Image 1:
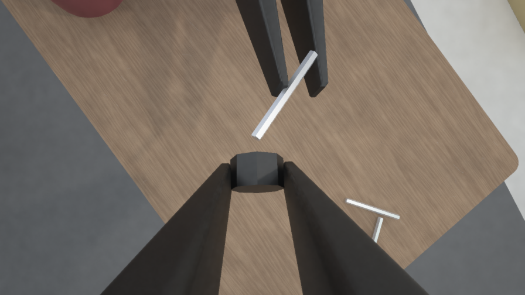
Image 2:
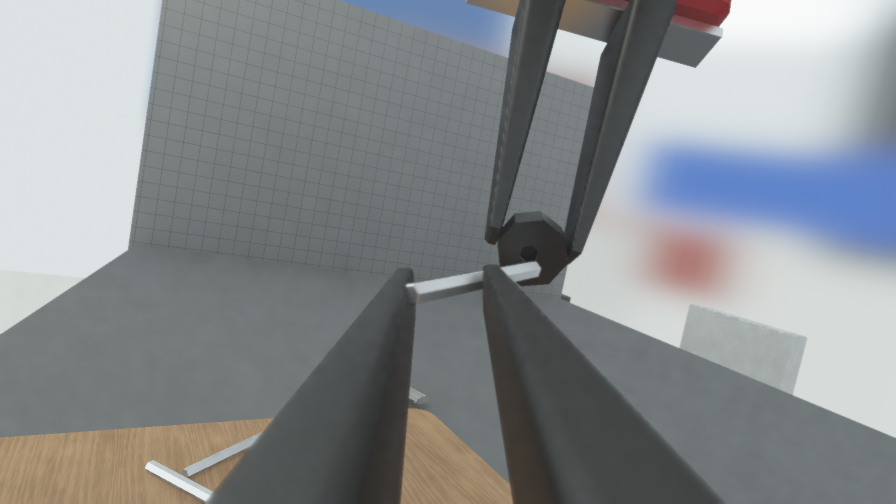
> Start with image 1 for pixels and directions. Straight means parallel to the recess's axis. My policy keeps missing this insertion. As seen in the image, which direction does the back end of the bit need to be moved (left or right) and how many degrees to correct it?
Left, 34.7 degrees
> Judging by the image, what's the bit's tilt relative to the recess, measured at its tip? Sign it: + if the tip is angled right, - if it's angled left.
-34.7°
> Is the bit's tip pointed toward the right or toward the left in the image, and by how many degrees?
Toward the left, 34.7°
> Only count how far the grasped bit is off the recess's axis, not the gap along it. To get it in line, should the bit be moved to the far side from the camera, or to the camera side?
To the camera side, 1.4 mm.
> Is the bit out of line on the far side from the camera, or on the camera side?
On the far side from the camera, 1.4 mm.
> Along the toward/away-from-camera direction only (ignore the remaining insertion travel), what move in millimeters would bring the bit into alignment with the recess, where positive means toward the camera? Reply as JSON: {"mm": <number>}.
{"mm": 1.4}
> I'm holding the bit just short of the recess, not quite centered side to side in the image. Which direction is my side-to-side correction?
Rightward.
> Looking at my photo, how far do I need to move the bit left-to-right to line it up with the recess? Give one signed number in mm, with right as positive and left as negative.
+1.6 mm
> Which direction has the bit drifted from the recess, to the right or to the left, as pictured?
It has drifted to the left.
